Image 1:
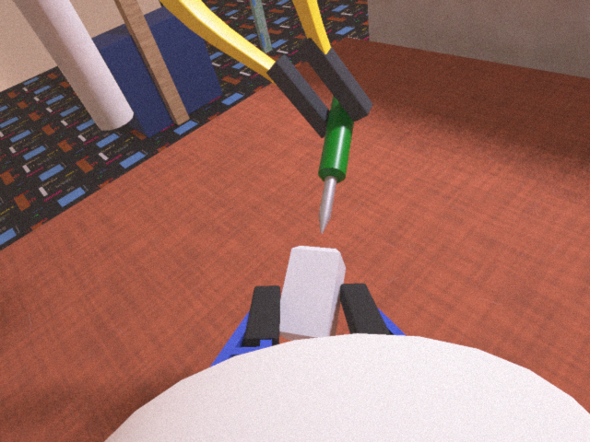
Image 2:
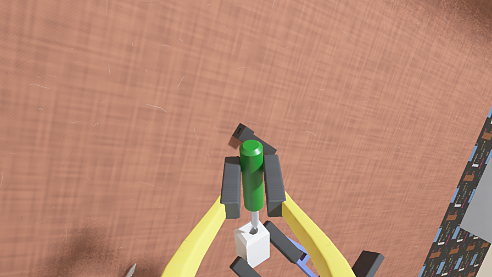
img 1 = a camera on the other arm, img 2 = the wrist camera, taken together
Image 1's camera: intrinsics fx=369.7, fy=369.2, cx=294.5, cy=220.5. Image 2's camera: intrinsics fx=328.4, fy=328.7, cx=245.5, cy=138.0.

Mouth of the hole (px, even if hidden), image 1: [322, 252]
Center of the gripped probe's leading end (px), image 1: [321, 233]
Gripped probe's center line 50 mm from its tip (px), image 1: [338, 137]
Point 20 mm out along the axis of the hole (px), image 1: [329, 210]
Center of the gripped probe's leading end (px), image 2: [255, 229]
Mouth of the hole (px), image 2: [253, 230]
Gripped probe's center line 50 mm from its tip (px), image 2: [252, 180]
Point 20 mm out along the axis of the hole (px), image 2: [252, 212]
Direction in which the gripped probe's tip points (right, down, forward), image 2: [0.05, 0.74, 0.67]
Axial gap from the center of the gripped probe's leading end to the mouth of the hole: 6.6 mm
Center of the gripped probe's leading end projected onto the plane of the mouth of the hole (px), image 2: [255, 234]
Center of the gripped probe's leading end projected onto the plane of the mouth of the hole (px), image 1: [318, 248]
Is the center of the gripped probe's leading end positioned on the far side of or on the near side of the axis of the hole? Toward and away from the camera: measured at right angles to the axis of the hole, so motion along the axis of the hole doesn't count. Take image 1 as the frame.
Near side
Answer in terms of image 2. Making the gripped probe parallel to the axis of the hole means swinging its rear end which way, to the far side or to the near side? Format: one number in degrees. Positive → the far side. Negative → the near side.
1
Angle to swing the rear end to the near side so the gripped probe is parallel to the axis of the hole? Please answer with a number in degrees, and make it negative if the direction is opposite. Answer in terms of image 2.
-1
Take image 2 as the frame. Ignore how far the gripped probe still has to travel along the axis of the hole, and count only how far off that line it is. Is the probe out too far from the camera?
No
